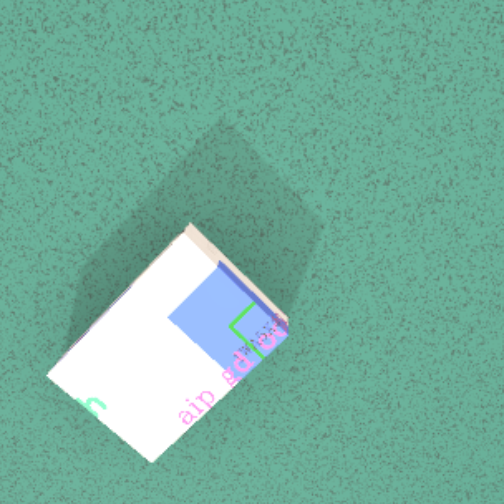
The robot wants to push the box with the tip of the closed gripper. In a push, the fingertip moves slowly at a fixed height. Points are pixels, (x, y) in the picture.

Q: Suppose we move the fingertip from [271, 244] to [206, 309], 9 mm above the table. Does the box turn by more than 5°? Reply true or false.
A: false
